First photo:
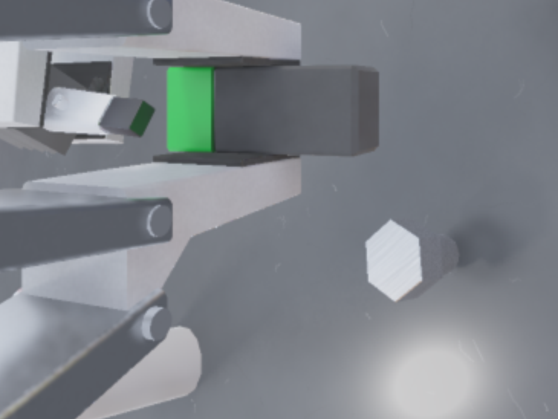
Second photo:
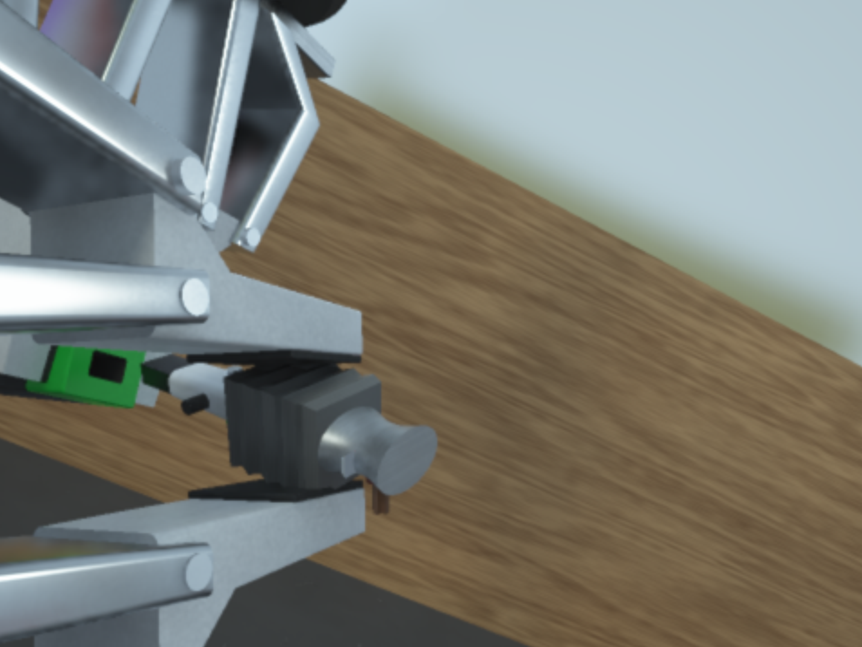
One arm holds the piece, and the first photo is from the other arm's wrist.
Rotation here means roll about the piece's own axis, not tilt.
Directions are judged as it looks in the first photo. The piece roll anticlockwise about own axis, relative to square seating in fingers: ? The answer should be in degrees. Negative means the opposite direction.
-18

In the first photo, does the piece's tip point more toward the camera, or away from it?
toward

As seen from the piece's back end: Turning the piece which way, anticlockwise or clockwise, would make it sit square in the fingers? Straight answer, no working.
clockwise
